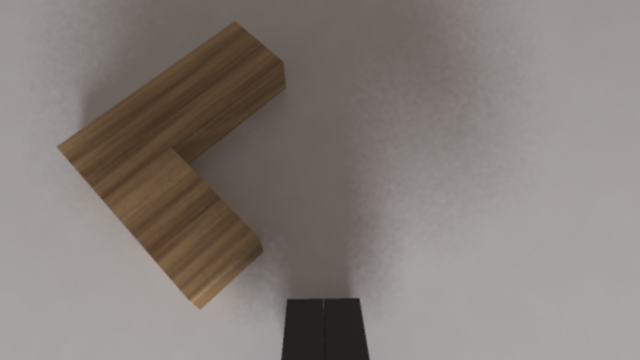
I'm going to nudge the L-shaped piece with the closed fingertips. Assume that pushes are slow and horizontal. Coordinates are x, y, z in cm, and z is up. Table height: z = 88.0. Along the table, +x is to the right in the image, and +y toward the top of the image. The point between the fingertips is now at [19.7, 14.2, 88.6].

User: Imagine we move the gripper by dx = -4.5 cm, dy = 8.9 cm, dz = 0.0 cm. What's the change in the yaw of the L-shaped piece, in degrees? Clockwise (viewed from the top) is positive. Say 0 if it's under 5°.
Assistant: -46

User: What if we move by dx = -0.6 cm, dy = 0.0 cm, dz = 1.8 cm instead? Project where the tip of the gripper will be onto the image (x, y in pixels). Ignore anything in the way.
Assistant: [298, 314]
